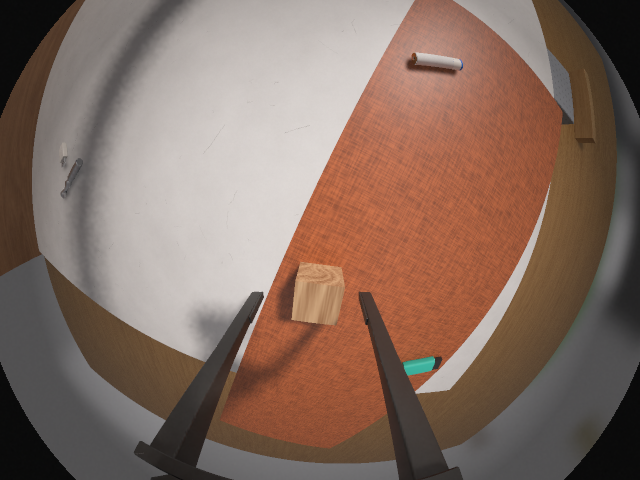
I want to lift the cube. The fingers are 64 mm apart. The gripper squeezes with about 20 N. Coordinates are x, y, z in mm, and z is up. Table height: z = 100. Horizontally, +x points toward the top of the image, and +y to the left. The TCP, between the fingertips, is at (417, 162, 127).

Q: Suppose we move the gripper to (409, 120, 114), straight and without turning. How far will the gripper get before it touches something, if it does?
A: About 22 mm
